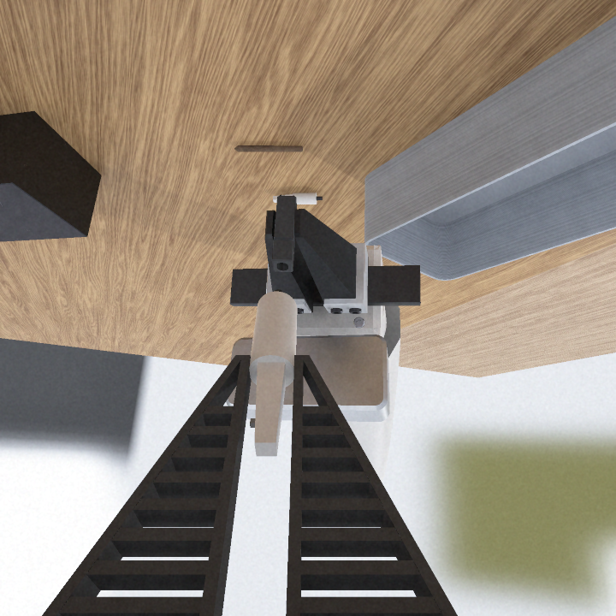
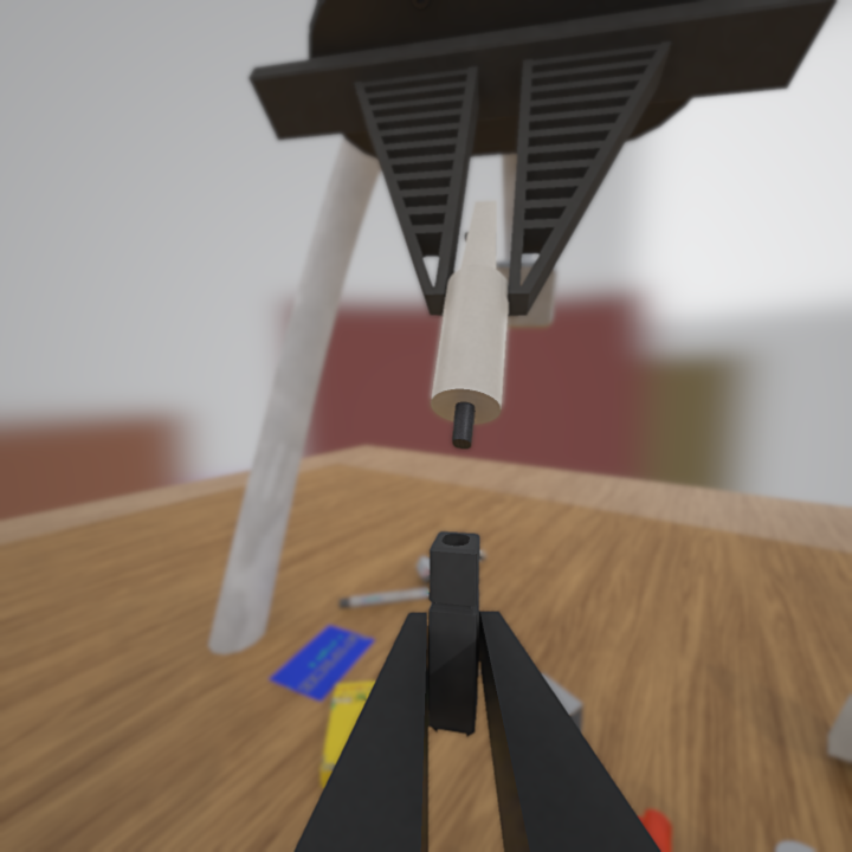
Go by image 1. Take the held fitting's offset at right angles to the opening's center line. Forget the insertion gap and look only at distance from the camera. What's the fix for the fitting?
Move it away from the camera.
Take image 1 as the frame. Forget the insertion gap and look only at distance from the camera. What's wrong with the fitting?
Too close to the camera.
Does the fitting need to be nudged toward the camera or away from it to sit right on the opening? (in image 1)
Away from it
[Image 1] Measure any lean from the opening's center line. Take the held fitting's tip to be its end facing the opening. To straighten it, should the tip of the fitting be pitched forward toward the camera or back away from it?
The tip should be pitched forward toward the camera.
